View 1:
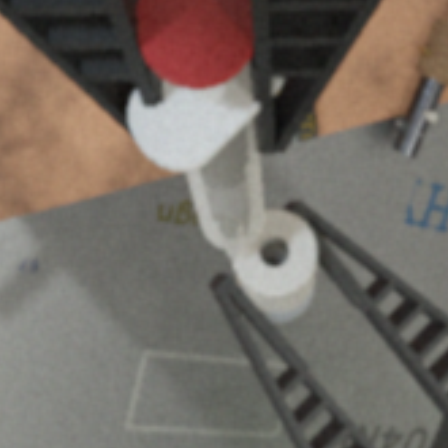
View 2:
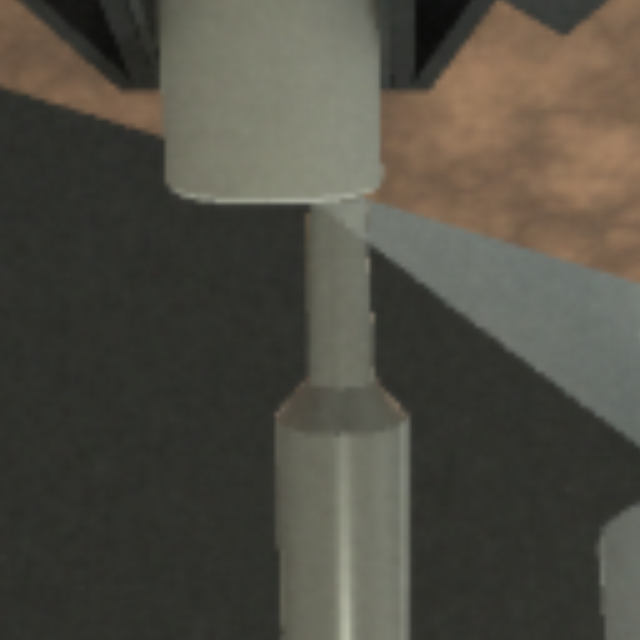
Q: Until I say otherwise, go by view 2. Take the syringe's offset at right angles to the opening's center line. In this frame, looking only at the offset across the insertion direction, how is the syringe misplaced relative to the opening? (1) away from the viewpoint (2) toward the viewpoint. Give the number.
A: 1
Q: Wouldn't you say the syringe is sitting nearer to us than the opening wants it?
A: No
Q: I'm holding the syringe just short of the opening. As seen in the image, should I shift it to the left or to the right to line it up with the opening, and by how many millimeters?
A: To the left, 4.7 mm
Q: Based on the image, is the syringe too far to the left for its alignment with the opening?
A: No
